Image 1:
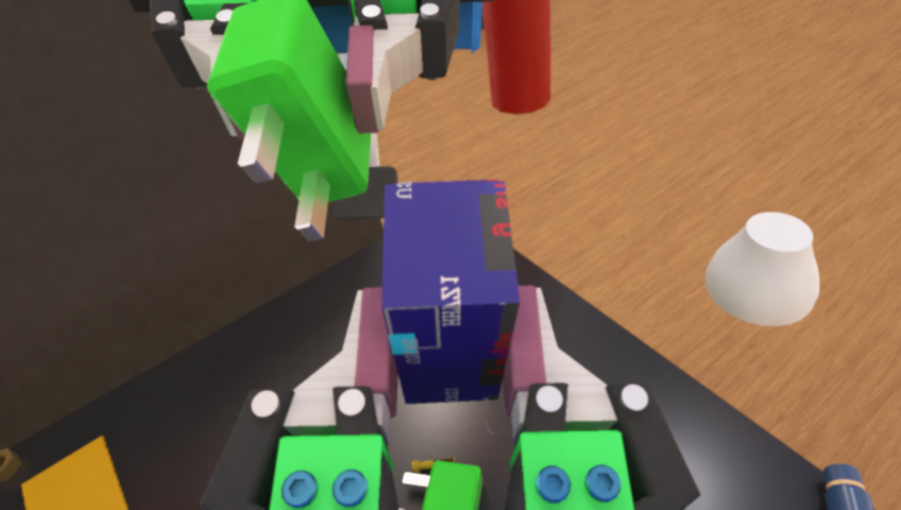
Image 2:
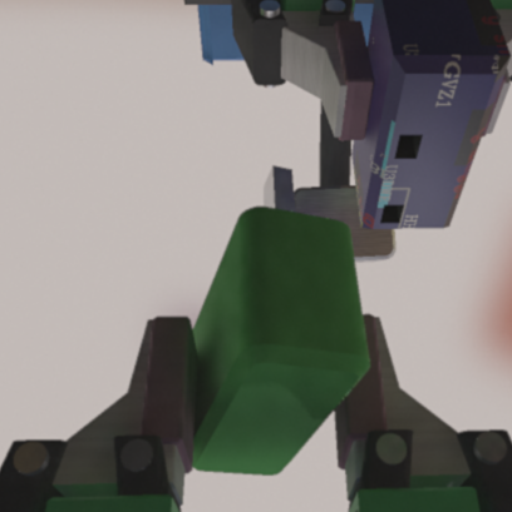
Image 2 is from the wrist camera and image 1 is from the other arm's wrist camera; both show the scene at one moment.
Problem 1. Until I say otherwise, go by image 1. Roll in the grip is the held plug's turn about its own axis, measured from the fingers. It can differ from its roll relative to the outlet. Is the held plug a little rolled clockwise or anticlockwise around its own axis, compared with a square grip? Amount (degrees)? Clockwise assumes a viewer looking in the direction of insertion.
17.0° clockwise
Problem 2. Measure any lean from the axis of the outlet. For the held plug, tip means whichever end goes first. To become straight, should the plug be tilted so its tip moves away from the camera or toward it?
It should be tilted so its tip moves away from the camera.
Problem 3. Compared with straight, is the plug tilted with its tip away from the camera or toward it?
It's tilted with its tip toward the camera.
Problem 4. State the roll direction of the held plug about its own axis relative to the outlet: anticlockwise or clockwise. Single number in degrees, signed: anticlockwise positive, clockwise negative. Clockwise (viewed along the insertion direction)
-17.1
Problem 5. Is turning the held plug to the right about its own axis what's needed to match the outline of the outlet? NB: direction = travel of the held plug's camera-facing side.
Yes
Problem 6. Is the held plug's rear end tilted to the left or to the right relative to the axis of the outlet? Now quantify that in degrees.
1.4° right
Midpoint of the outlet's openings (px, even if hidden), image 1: (423, 231)
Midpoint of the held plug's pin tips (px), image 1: (284, 205)
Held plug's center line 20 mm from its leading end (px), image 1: (295, 141)
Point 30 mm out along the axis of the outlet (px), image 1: (420, 128)
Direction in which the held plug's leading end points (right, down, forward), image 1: [0.04, 0.81, -0.58]
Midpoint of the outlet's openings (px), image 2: (399, 182)
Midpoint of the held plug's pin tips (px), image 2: (261, 212)
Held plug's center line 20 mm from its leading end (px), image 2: (263, 290)
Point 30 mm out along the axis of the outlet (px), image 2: (420, 299)
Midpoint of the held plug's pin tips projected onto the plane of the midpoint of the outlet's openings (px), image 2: (261, 183)
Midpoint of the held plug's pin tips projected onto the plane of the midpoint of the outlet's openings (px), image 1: (279, 236)
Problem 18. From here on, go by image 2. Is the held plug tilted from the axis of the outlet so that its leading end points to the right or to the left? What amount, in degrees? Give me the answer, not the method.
1.2° left
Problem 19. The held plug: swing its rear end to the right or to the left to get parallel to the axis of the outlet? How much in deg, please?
1.2° left
